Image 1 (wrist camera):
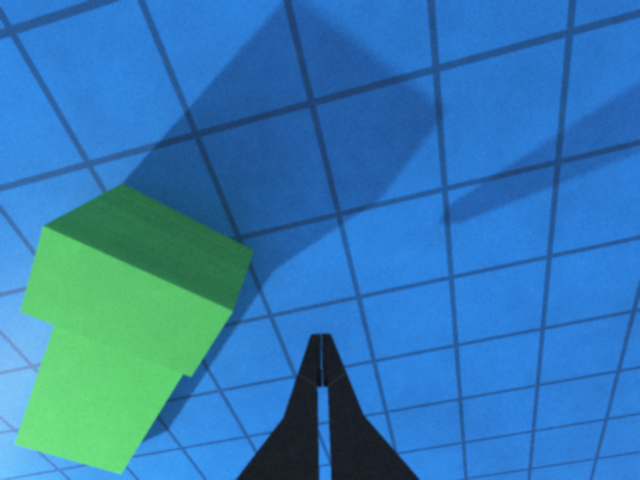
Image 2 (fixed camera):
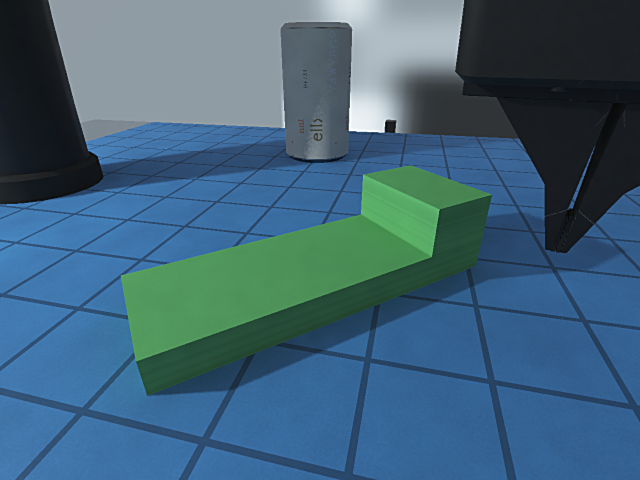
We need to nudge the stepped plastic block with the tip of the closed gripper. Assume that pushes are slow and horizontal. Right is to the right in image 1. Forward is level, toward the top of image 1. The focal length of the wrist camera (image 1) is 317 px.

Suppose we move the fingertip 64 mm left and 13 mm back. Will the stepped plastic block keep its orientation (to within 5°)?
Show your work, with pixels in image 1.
The push goes from [321, 337] to [161, 365].
In image 1, it goes mostly left.
The center of mass is at [126, 344]. Projected to the push's height, it's at [104, 374].
The push's line passes through the center of mass.
Pushing left, through the center of mass, slides it with almost no turn.
Answer: Yes
